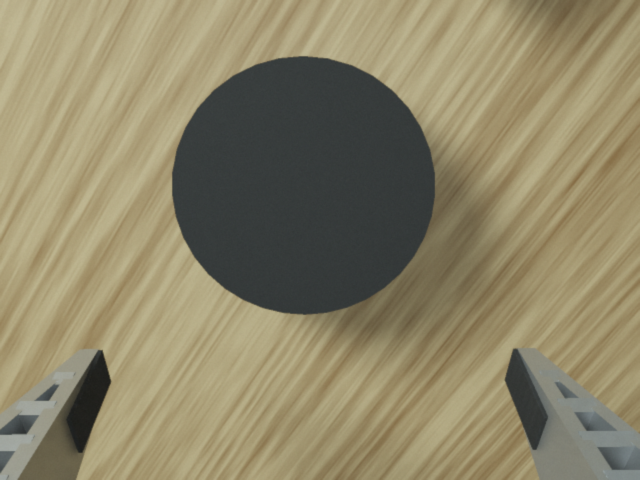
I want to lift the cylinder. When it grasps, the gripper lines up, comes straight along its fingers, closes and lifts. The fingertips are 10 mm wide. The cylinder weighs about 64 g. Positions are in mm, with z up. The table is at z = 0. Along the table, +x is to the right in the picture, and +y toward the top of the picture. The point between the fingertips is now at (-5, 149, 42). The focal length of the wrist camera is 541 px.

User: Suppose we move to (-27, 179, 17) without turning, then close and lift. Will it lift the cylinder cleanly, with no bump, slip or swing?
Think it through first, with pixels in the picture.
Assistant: Open fingertips: (43, 212) and (404, 213)
Their height above the table: 17 mm
Way in: a finger hits the cylinder at (406, 241).
Answer: No.
